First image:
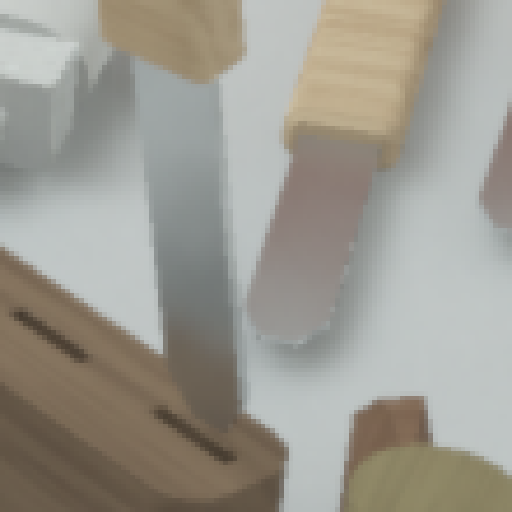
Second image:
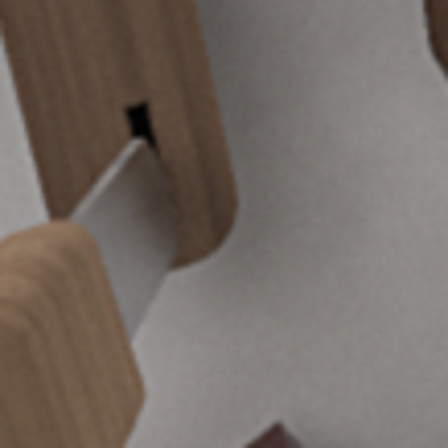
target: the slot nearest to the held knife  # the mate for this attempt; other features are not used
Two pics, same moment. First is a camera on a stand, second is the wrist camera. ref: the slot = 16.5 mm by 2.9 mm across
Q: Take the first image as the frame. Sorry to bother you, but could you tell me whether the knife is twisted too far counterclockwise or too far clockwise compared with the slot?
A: Counterclockwise
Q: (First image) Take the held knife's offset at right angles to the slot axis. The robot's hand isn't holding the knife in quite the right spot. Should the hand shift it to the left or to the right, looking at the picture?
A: It should shift it to the left.
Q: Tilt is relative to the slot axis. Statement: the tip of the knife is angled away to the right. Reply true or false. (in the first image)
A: true
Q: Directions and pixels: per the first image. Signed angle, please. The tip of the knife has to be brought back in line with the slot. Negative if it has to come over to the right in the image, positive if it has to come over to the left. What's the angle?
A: 9°
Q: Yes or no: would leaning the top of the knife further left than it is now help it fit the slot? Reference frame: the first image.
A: no
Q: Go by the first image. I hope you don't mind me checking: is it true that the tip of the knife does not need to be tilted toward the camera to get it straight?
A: No
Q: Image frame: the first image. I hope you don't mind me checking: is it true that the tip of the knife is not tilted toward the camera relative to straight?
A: Yes
